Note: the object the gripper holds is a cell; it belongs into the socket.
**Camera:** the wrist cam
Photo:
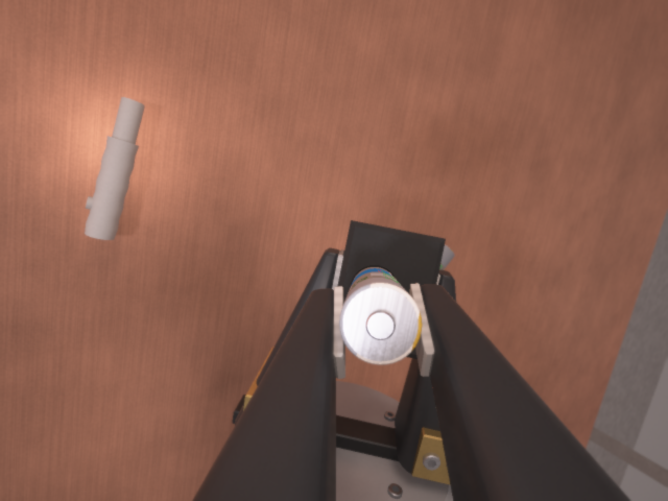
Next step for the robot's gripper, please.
It's lined up and straight, so guide it straight in.
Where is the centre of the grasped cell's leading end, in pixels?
[374, 290]
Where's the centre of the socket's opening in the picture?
[374, 289]
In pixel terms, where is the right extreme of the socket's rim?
[398, 289]
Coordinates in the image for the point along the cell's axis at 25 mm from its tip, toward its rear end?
[376, 302]
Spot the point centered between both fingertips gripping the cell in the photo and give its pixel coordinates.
[376, 296]
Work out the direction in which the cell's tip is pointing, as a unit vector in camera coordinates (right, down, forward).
[0.09, -0.01, 1.00]
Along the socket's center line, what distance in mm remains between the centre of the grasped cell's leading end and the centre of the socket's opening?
Can't tell exactly from nearly end-on: about 0 to 12 mm. A look from the side would help.
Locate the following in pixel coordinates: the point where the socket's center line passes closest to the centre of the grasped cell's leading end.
[374, 290]
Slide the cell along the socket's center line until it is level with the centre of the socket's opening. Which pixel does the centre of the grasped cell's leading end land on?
[373, 289]
